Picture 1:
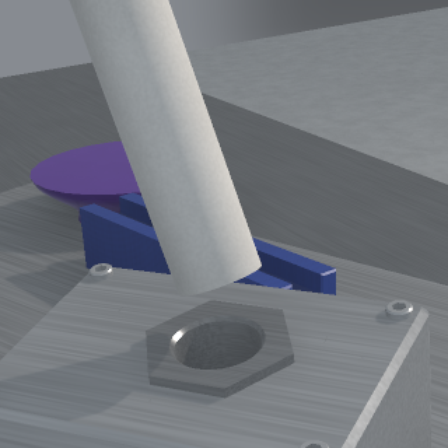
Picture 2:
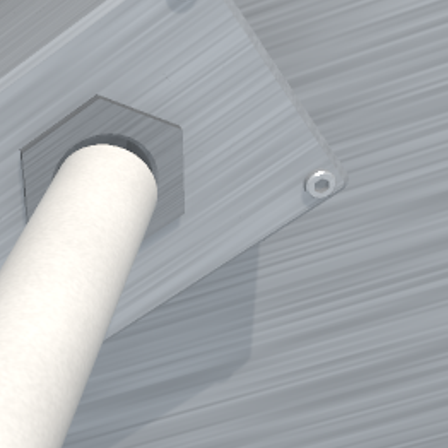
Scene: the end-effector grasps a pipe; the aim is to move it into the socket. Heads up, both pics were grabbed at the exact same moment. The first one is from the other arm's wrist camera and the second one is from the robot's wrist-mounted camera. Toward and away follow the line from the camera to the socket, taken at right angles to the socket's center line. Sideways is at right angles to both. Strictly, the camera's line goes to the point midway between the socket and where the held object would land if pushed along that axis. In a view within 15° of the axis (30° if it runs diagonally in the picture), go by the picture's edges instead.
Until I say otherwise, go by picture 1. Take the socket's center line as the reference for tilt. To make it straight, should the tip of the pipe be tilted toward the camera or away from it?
The tip should be tilted 21° away from the camera.

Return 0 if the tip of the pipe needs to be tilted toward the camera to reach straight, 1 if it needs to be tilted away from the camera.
1

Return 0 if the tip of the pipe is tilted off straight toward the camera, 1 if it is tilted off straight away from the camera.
0

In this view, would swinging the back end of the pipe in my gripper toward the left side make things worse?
Yes

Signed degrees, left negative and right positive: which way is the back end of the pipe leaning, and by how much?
-11°

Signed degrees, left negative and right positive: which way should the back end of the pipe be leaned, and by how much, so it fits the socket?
+11°

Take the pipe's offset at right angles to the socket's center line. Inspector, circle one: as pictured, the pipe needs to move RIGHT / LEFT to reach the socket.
Left

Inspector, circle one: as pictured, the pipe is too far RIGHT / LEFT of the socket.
Right

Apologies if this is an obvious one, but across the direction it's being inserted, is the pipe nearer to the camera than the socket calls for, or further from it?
further

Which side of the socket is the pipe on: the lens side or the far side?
the far side

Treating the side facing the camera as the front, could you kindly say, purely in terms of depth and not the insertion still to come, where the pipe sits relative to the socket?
Behind it
